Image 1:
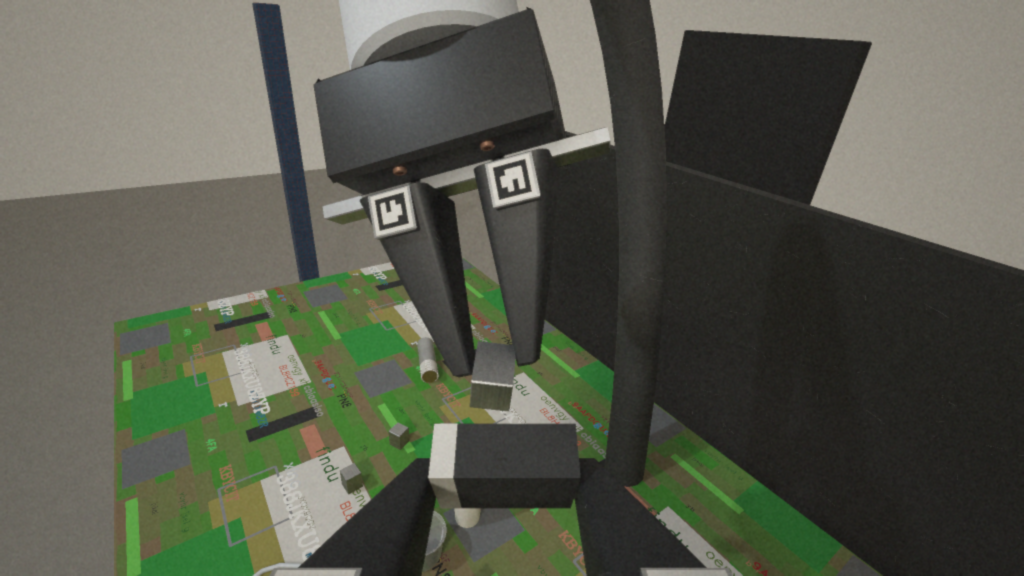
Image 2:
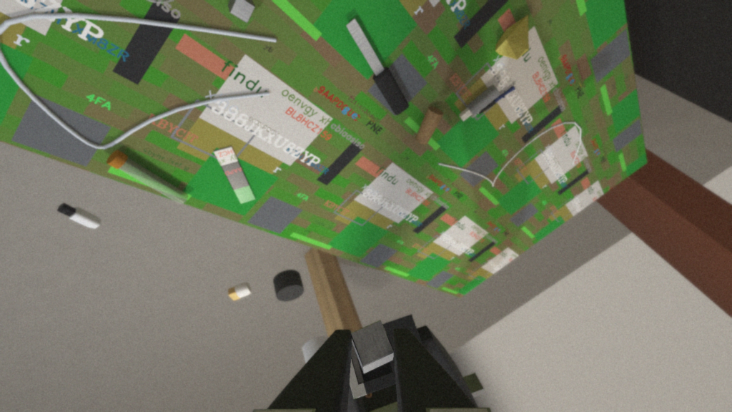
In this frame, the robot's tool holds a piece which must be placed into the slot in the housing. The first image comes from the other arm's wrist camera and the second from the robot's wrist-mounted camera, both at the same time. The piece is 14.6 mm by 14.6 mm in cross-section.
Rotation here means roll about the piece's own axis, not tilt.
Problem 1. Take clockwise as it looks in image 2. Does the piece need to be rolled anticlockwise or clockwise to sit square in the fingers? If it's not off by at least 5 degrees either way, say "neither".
Clockwise
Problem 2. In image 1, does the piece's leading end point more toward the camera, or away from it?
Toward
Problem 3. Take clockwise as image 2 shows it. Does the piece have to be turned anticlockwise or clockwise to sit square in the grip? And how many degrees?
Clockwise, 23 degrees
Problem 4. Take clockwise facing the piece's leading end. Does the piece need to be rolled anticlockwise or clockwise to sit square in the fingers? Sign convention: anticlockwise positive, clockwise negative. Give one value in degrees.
23
